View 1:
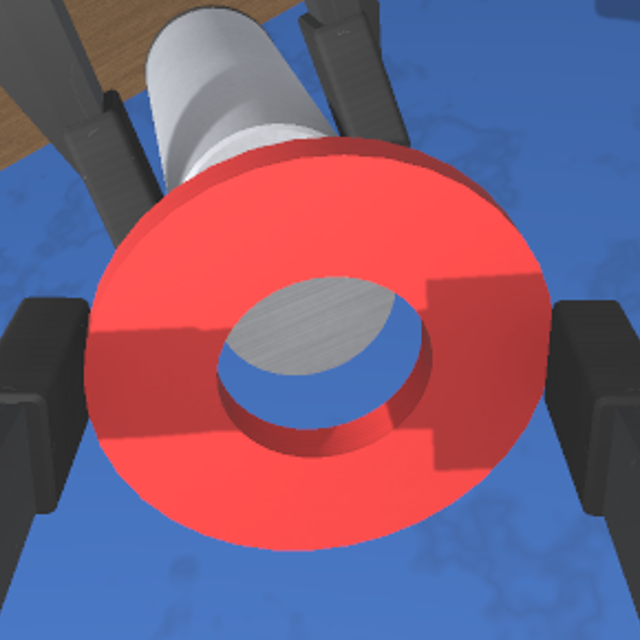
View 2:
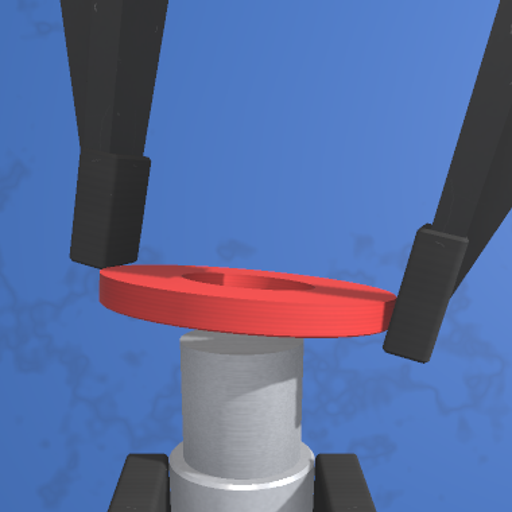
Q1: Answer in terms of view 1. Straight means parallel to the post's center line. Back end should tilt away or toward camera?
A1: toward
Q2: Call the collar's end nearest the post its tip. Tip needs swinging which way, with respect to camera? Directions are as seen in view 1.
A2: Away from the camera.
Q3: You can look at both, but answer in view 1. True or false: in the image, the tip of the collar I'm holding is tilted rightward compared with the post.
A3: True
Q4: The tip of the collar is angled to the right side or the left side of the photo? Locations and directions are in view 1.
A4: It is angled to the right side.
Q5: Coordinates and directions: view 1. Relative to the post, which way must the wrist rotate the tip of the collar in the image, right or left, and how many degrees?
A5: Left, 5 degrees
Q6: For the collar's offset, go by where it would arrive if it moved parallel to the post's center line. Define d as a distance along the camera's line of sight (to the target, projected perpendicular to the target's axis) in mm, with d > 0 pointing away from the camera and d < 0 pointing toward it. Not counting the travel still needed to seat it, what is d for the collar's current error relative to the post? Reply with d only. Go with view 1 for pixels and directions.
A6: 4.0
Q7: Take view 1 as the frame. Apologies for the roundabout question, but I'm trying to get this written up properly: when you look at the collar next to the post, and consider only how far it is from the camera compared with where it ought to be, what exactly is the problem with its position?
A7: It's too far from the camera
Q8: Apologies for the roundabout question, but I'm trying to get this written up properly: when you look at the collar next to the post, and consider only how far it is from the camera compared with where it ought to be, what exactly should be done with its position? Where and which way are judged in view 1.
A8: Move it closer to the camera
